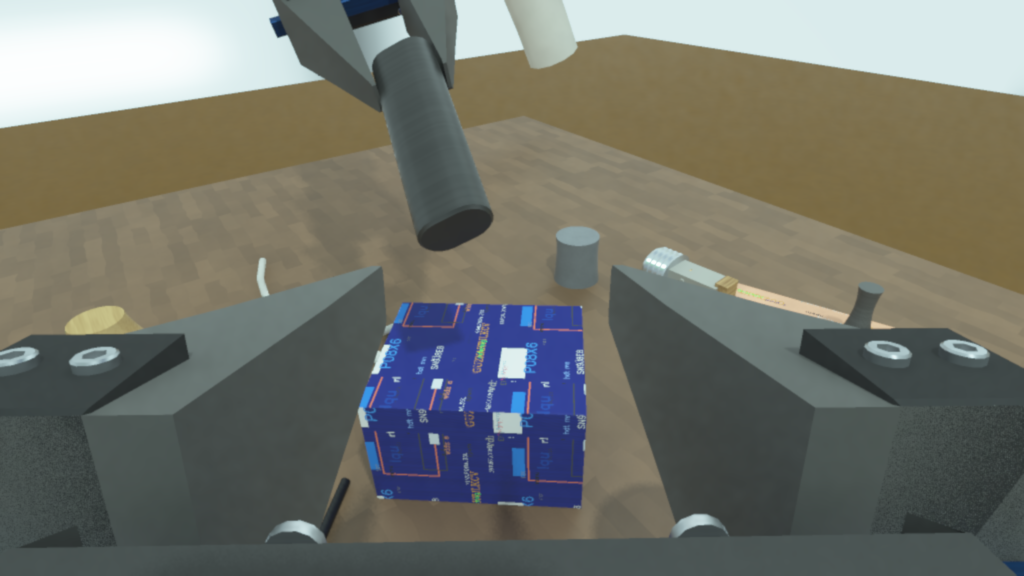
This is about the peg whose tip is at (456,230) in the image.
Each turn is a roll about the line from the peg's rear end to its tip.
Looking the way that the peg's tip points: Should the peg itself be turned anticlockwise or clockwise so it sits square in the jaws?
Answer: anticlockwise

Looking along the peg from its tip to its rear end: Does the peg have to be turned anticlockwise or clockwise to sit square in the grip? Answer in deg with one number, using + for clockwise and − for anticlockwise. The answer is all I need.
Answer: 18

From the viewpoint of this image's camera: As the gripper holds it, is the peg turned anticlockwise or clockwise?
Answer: anticlockwise

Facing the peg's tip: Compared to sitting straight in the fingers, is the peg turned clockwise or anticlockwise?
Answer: anticlockwise
